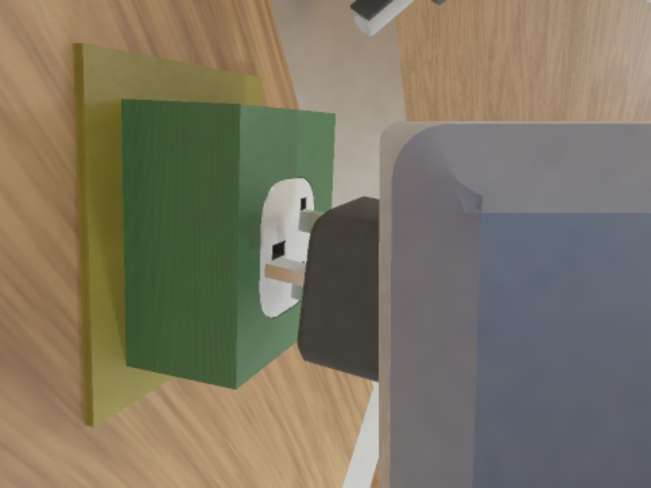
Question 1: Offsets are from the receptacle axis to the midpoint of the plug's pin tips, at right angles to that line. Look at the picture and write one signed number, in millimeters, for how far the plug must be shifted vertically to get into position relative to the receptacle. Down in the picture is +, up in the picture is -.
-5 mm
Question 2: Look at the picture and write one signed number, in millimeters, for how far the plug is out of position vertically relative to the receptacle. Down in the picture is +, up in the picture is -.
+5 mm
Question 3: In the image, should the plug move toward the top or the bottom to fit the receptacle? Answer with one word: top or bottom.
top
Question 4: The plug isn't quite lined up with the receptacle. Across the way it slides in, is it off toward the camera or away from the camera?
toward
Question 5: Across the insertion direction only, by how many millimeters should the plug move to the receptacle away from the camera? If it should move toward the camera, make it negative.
+12 mm
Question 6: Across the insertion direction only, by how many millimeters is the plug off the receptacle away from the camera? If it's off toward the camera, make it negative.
-12 mm
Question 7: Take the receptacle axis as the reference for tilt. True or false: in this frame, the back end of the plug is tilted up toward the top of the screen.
False
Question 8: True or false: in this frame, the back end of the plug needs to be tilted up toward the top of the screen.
True
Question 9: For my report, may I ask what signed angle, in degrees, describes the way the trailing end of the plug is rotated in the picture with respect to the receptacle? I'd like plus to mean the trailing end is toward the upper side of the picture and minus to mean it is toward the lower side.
-5°
